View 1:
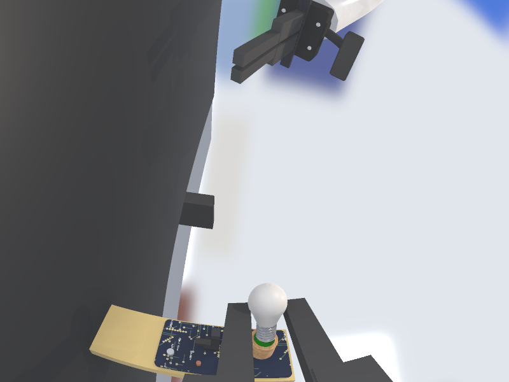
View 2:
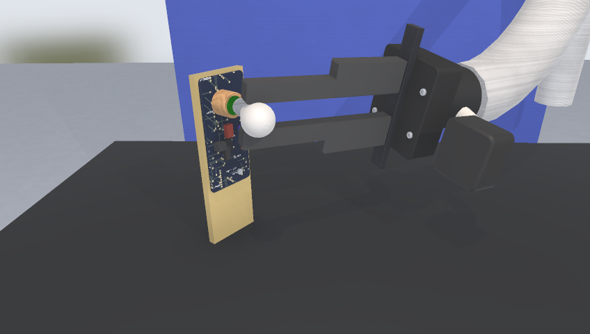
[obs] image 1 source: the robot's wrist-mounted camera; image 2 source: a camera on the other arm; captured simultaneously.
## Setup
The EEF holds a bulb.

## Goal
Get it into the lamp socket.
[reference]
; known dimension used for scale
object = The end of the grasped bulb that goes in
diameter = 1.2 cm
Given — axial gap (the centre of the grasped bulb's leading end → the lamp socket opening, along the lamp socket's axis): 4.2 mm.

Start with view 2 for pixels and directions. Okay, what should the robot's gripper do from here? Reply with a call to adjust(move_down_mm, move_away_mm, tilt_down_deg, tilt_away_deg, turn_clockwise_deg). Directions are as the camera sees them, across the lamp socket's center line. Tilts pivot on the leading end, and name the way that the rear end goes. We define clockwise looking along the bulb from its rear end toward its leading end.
adjust(0.7, -1.3, -13, 14, 0)
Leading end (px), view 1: [265, 336]
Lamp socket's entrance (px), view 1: [264, 338]
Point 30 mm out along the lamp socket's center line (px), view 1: [274, 308]
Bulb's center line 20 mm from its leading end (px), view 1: [267, 310]
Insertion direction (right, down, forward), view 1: [-0.16, 0.93, 0.34]
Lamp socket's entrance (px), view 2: [234, 105]
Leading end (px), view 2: [240, 105]
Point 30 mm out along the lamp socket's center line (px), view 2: [266, 113]
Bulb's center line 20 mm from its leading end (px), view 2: [254, 116]
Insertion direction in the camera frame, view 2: [-0.76, -0.27, 0.59]
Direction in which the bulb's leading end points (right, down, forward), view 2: [-0.53, -0.46, 0.71]
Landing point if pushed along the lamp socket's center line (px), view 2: [236, 104]
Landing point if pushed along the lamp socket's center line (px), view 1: [264, 340]

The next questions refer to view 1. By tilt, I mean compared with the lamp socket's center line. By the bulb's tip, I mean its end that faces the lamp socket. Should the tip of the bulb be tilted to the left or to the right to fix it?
The tip should be tilted to the left.

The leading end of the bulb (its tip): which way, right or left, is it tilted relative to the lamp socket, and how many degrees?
Right, 13°

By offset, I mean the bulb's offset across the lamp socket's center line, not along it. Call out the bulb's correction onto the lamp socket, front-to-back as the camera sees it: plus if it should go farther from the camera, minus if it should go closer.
+1.4 mm

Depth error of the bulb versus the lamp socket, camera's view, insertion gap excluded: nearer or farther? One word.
nearer
